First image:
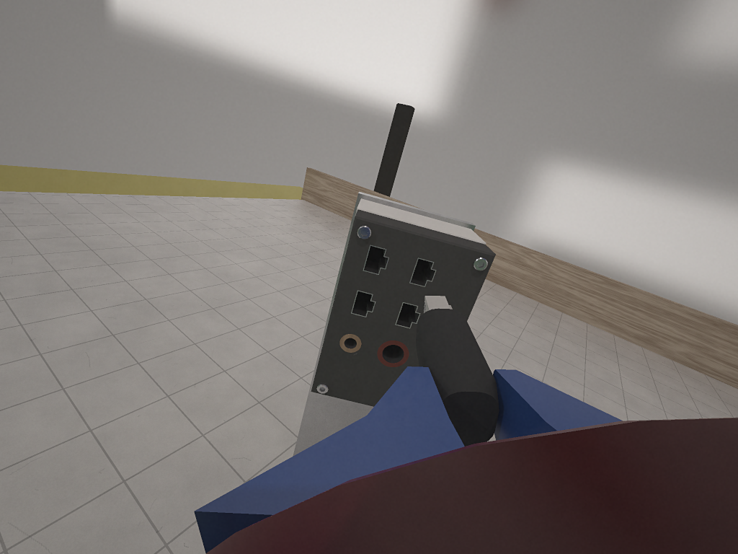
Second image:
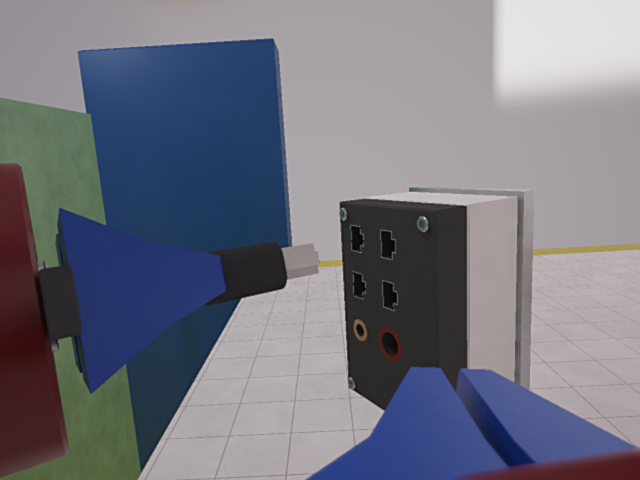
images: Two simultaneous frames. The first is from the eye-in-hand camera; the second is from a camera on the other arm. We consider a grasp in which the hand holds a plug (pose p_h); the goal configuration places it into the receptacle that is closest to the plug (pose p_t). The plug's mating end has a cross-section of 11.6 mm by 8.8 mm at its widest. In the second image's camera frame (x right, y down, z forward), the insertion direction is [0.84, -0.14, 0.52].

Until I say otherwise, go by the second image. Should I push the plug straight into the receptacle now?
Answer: No. Twist the plug 15° clockwise, as seen from its tail end. Then slide it straight in.
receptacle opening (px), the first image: [421, 272]
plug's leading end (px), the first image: [433, 310]
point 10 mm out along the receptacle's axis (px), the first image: [424, 281]
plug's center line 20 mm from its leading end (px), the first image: [443, 343]
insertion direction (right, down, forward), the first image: [0.04, -0.37, 0.93]
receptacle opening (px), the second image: [386, 244]
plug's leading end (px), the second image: [312, 258]
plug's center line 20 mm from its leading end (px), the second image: [264, 267]
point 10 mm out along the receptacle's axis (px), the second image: [367, 248]
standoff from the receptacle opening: 37 mm
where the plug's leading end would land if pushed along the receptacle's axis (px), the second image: [386, 244]
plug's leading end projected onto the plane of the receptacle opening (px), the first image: [421, 272]
